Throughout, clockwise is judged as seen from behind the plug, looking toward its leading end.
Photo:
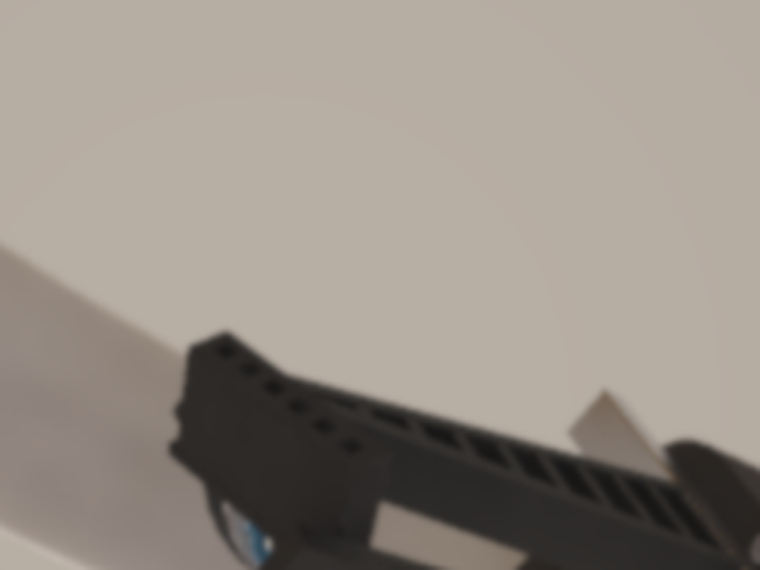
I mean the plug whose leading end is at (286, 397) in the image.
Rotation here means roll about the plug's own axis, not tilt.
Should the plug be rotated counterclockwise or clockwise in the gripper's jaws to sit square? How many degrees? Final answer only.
Counterclockwise, 25°

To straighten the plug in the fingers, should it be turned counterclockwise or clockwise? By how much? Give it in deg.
Counterclockwise, 25°
